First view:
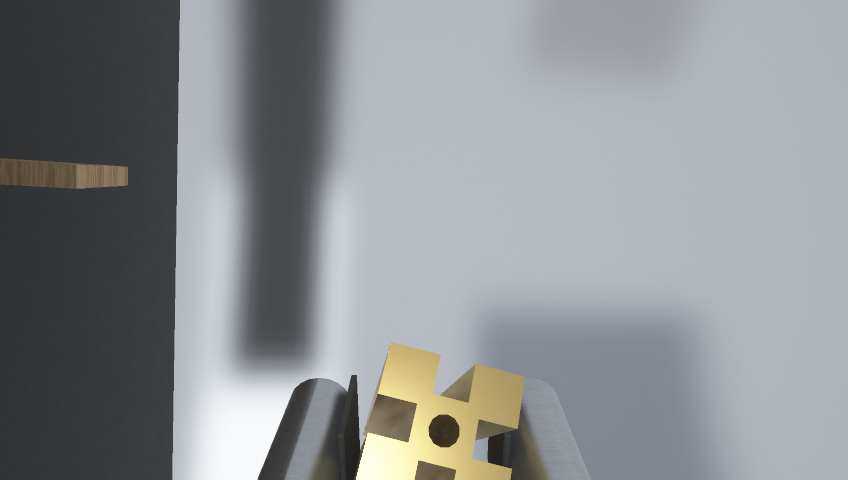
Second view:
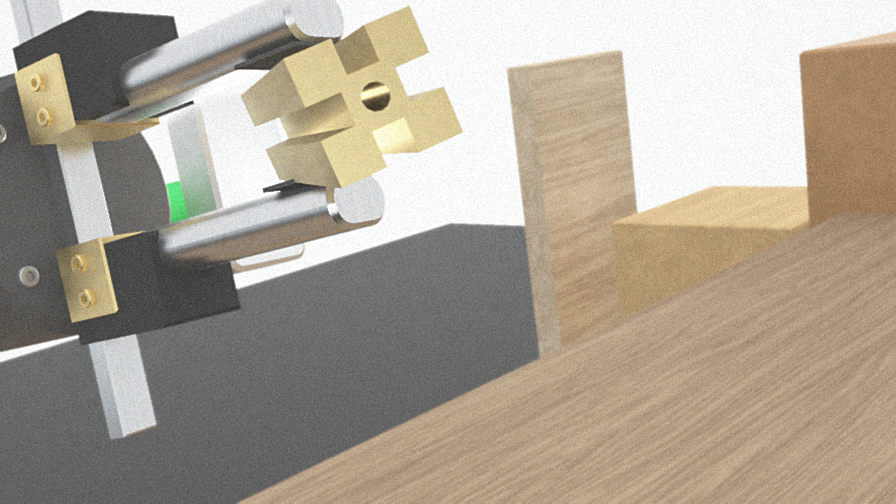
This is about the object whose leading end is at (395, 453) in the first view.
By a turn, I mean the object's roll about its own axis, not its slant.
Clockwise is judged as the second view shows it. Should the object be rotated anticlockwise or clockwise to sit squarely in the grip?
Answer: clockwise
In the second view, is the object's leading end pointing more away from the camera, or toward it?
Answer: toward
